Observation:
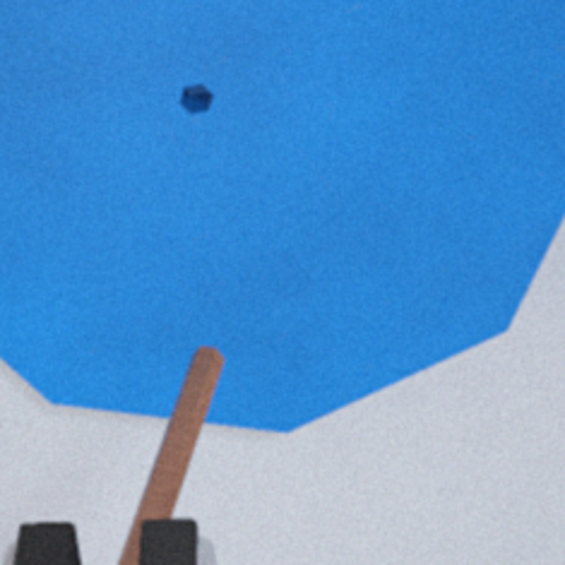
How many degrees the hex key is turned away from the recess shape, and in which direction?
10° clockwise

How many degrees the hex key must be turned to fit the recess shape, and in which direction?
10° counterclockwise

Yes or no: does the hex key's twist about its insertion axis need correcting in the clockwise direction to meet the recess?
No

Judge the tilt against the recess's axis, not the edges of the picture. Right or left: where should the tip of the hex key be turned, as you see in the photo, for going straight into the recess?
left

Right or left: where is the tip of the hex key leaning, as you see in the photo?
right

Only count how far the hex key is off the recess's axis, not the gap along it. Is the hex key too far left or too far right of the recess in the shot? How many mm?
Right, 2 mm

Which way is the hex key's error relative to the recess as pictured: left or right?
Right

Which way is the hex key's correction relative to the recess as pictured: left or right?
Left

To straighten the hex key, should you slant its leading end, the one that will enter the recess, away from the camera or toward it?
away

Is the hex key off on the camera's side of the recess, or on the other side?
the other side

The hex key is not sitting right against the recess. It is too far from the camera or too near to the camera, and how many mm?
Too far from the camera, by 7 mm.

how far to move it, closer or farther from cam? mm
closer, 7 mm
